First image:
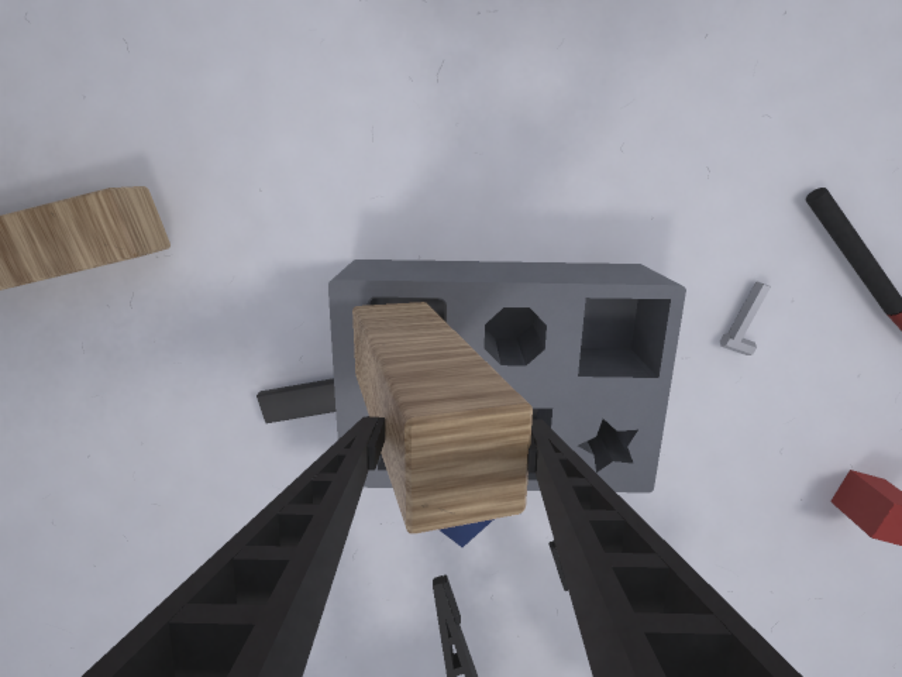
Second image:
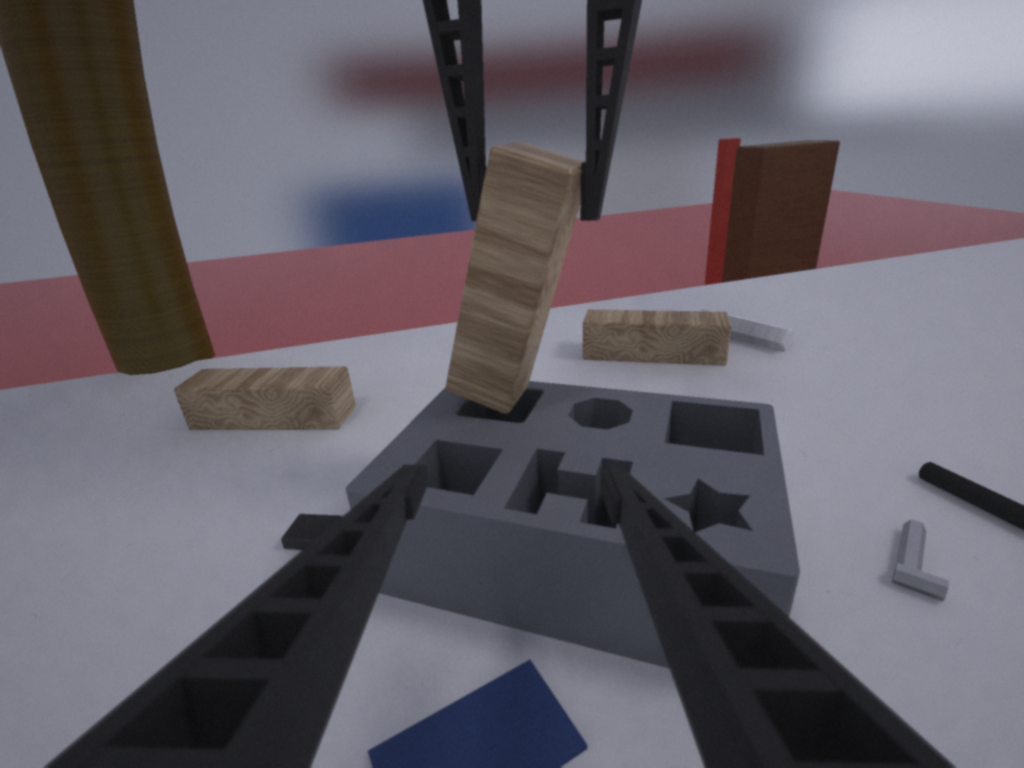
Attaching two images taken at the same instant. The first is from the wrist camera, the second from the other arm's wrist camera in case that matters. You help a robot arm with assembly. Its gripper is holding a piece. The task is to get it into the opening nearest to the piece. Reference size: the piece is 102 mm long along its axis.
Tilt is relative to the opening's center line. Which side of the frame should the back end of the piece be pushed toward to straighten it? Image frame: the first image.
Left
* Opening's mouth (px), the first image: [407, 335]
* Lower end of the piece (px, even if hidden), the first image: [391, 339]
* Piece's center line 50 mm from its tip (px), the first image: [419, 385]
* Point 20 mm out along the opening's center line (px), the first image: [402, 351]
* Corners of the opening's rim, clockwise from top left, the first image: [369, 298], [444, 299], [444, 370], [371, 369]
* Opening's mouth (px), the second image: [501, 401]
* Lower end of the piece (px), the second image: [487, 388]
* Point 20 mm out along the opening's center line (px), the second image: [497, 362]
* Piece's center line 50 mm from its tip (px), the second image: [511, 288]
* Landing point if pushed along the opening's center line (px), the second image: [488, 400]
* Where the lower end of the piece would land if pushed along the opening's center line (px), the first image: [393, 334]
